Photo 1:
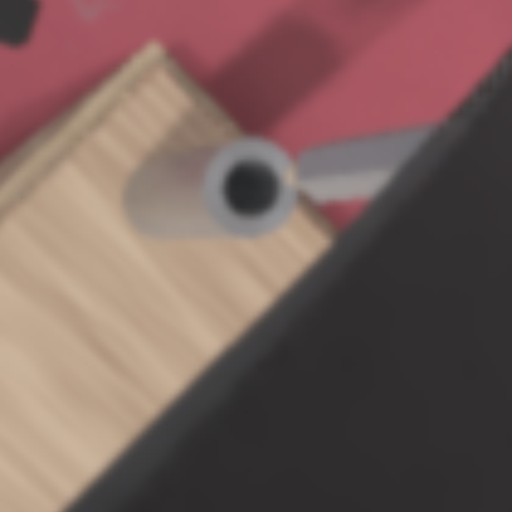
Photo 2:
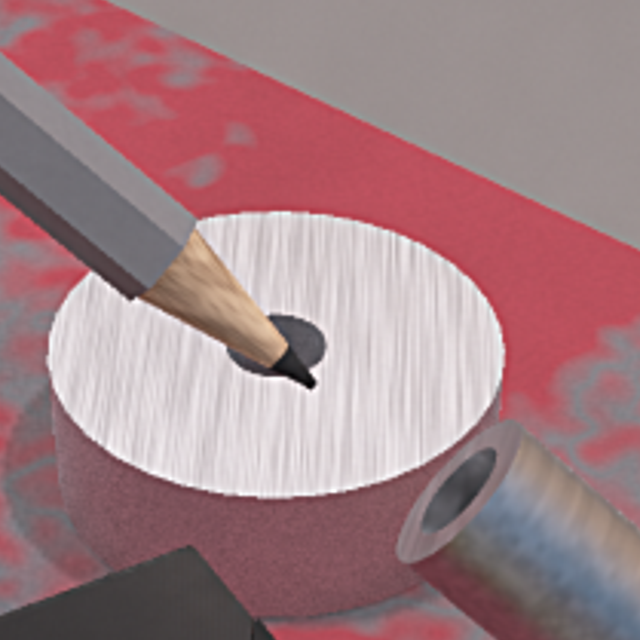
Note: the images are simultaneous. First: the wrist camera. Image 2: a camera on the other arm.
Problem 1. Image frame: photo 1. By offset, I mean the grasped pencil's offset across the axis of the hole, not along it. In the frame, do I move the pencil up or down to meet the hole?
down
